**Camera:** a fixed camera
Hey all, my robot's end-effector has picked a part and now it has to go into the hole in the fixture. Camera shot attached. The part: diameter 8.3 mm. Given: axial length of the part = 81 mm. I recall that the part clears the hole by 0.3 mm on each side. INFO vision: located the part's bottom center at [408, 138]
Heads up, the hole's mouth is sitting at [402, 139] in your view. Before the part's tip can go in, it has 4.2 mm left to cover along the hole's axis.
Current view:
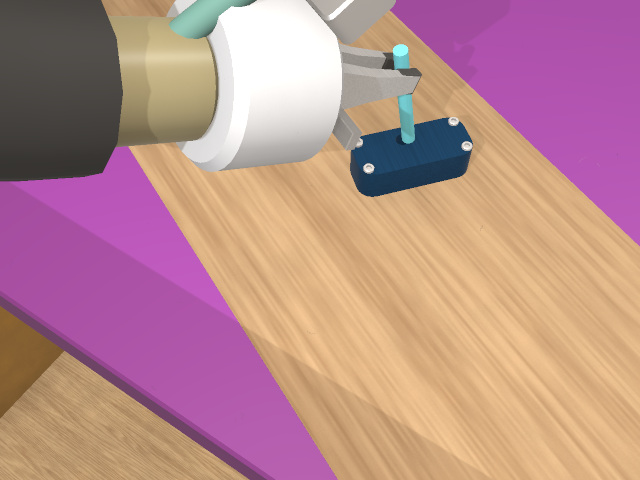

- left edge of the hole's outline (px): [395, 138]
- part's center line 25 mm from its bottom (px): [406, 113]
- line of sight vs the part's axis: 36°
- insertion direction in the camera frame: [0.00, 0.57, 0.82]
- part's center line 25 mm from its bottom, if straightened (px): [412, 109]
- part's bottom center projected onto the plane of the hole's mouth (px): [407, 142]

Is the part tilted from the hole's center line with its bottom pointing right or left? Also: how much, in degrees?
8° right

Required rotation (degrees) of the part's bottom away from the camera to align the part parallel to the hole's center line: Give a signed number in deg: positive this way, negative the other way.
-8

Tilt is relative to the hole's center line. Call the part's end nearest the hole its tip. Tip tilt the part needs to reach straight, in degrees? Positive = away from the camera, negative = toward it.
-8°

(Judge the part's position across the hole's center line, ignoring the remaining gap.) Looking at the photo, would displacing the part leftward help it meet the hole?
Yes

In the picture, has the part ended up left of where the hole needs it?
No
